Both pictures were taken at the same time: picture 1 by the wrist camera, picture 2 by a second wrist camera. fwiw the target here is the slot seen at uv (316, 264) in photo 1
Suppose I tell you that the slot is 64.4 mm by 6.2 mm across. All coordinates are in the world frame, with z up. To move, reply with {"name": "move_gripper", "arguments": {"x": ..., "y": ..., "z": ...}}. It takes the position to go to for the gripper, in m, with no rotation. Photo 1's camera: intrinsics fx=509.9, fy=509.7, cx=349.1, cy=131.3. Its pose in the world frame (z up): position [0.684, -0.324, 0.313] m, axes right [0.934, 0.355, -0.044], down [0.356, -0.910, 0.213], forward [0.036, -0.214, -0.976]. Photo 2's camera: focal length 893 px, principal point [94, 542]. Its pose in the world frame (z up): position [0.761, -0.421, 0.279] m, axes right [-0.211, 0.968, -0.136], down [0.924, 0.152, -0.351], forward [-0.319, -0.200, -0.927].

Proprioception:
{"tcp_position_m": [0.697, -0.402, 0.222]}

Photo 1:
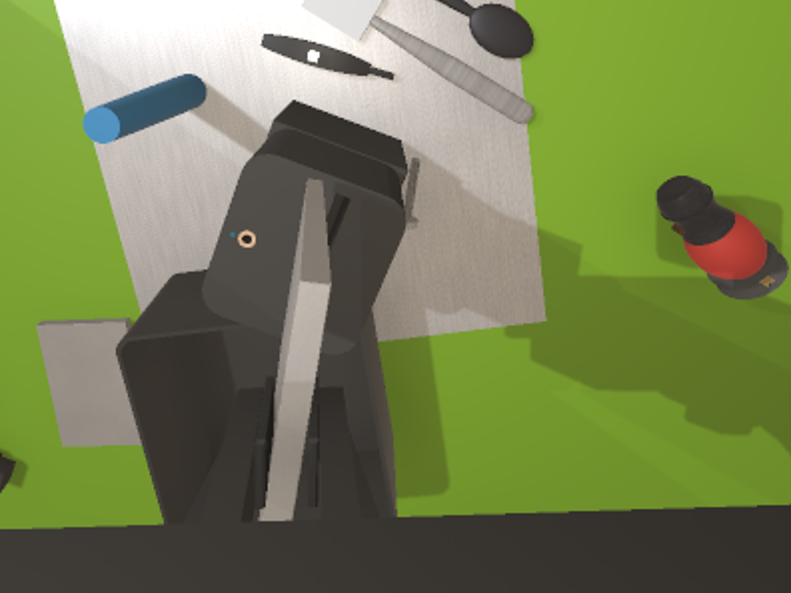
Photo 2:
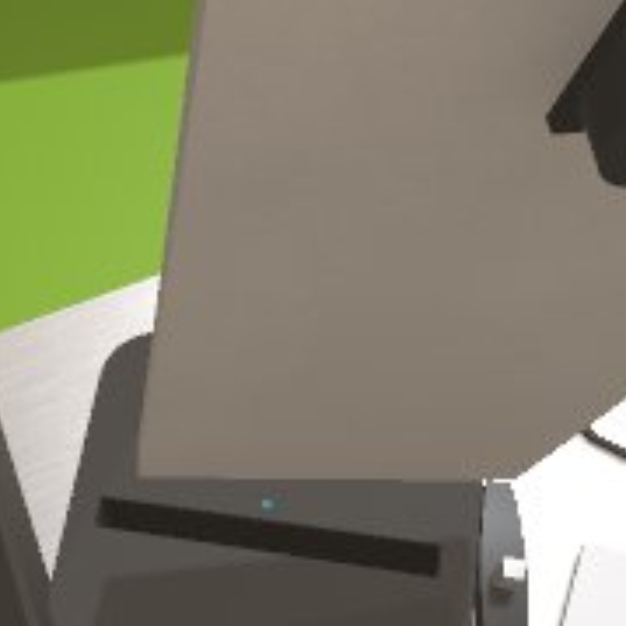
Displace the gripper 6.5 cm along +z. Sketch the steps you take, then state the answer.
Now at [0.697, -0.402, 0.222]
Move by [0.000, 0.000, 0.065]
x: 0.697 + 0.000 = 0.697
y: -0.402 + 0.000 = -0.402
z: 0.222 + 0.065 = 0.287
=> {"name": "move_gripper", "arguments": {"x": 0.697, "y": -0.402, "z": 0.287}}
